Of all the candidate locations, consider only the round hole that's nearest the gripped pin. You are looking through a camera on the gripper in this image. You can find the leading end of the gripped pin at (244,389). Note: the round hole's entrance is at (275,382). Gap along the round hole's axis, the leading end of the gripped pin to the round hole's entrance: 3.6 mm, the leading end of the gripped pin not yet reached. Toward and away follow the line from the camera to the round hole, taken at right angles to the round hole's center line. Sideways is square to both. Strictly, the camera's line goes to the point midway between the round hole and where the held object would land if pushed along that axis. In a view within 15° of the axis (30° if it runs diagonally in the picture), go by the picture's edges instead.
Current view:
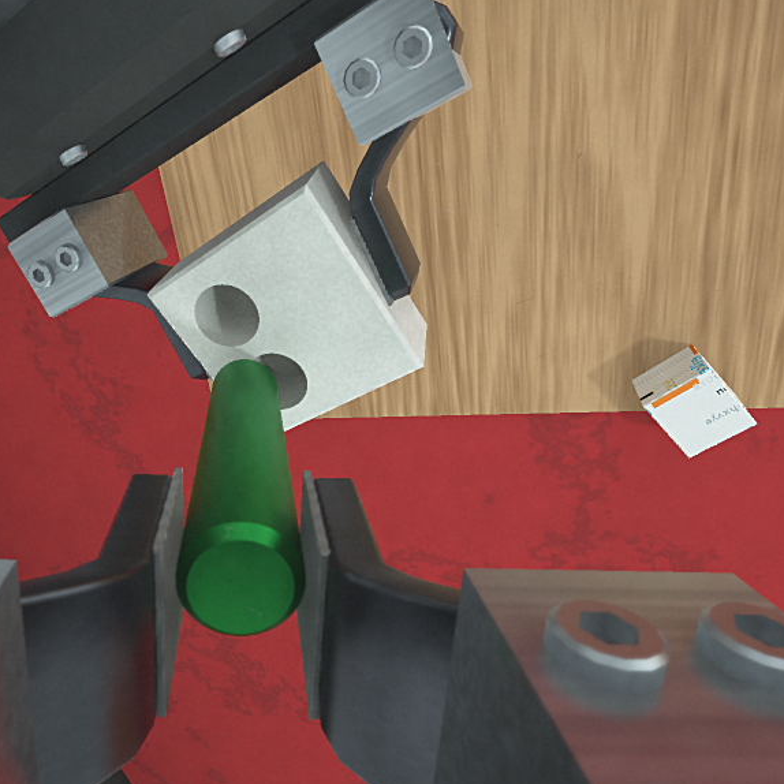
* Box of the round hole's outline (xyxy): [244, 353, 307, 409]
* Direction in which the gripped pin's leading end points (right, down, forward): [0.00, -0.30, 0.95]
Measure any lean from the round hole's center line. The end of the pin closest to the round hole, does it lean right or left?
It leans left.
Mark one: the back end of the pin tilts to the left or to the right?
right
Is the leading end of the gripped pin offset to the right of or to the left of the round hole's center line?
Left
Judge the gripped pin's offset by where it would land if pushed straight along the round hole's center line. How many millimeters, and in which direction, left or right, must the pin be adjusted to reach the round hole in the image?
5 mm, right
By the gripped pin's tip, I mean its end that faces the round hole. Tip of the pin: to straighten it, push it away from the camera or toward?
Toward
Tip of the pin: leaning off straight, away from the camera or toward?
Away
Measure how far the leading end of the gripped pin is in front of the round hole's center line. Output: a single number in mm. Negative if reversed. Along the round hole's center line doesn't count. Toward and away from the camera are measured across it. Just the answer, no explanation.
-2
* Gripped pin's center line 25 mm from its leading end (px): (243,433)
